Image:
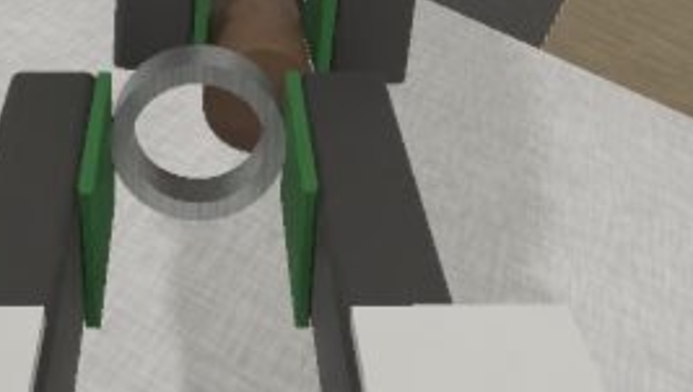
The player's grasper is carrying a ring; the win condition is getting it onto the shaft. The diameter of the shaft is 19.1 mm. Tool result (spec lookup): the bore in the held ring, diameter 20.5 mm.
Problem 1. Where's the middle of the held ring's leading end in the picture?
(198, 121)

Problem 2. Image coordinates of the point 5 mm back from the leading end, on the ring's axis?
(198, 136)

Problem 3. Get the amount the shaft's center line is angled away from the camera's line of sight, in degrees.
26°

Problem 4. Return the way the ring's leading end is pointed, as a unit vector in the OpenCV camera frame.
[-0.01, -0.35, 0.94]

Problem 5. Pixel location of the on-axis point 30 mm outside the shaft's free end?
(271, 199)

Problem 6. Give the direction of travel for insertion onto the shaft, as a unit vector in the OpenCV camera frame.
[-0.01, -0.35, 0.94]

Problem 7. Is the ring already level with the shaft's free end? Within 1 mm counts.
no

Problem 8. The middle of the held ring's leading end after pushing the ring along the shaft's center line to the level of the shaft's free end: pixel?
(198, 104)

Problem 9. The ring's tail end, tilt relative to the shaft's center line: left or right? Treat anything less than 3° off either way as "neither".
neither

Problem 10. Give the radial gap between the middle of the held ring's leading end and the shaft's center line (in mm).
10 mm
